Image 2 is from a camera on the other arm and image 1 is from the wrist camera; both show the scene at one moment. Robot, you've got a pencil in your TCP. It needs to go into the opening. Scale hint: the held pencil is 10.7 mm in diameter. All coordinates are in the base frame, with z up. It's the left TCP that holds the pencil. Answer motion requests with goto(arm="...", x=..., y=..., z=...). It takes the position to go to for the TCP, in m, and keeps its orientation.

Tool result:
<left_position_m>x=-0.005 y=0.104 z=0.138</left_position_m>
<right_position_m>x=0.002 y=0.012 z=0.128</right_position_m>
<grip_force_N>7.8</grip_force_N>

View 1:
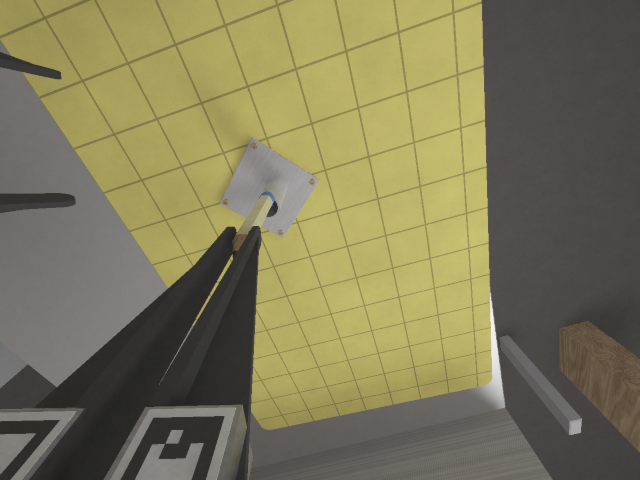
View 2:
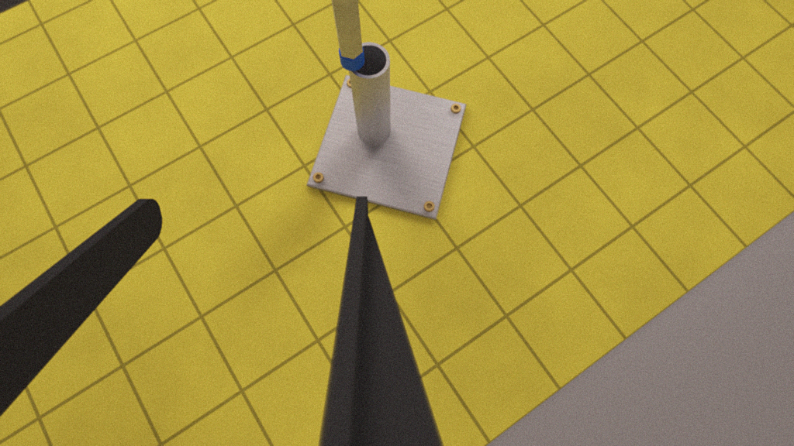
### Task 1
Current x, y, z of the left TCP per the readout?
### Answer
x=-0.005 y=0.104 z=0.138

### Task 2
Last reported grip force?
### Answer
7.8 N
